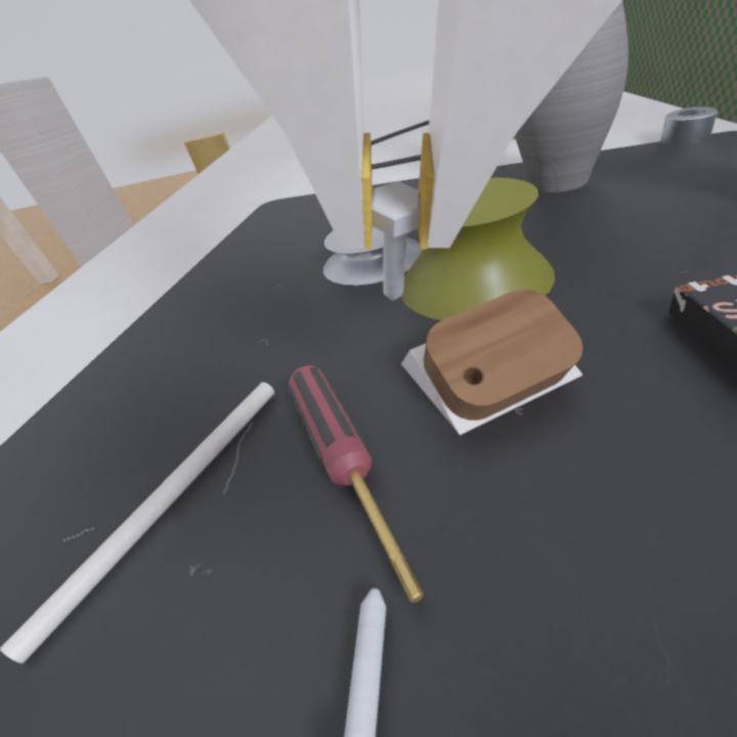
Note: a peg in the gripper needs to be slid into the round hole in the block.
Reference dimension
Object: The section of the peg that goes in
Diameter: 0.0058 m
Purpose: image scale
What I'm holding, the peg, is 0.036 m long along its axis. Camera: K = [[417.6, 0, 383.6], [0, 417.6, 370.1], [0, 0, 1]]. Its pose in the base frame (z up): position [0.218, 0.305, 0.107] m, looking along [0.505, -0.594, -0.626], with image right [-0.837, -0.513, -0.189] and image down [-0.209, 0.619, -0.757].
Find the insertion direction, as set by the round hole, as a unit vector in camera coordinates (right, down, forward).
[0.00, 0.46, 0.89]
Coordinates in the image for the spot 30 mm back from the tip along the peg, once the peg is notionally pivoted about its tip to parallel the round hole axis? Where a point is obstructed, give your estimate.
(395,218)
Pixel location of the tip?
(393,297)
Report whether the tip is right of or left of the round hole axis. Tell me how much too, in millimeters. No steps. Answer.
left, 28.7 mm
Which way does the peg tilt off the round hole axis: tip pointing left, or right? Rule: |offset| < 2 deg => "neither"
neither
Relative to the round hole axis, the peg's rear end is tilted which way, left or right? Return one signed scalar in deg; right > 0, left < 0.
0
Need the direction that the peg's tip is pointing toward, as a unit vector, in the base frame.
[0.35, -0.25, -0.90]
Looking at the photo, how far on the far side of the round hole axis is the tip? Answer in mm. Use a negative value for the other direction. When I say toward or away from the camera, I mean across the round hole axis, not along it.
9.8
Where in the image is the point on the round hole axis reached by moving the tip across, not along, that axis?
(486,344)
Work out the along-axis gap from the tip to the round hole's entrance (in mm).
19.3 mm
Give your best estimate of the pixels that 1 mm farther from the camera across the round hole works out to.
2.8
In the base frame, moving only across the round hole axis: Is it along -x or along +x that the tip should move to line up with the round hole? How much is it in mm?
-x, 28.3 mm
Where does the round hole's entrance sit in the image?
(473,375)
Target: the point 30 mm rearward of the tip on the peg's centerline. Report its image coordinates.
(395,218)
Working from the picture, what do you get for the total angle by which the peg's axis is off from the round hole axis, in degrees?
0 deg
